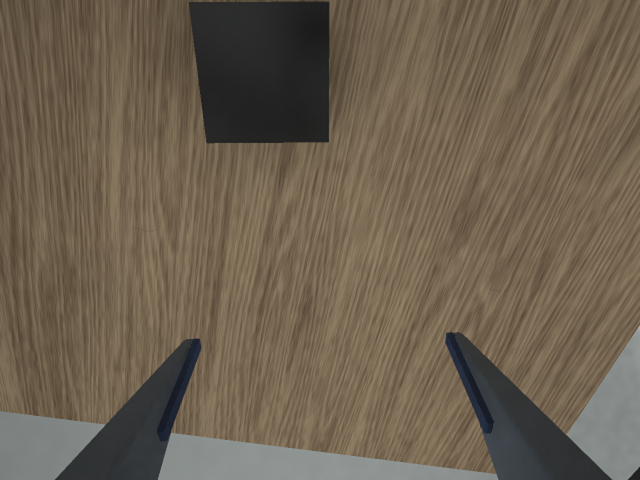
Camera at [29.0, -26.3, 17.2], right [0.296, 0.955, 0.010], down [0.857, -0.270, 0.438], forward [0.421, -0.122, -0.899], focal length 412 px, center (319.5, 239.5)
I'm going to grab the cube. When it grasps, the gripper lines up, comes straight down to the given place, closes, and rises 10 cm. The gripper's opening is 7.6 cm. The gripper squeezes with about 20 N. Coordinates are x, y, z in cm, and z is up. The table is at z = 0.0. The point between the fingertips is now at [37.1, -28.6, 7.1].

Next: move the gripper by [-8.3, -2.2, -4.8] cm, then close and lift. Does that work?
No

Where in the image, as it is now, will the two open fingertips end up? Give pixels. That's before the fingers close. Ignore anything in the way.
[75, 79] and [299, 73]

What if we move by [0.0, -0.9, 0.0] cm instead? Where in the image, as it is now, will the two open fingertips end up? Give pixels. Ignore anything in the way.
[175, 349] and [417, 343]

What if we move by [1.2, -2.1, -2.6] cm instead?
[179, 334] and [376, 329]

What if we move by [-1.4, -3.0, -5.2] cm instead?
[152, 253] and [333, 249]

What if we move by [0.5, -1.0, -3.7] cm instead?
[205, 296] and [395, 292]
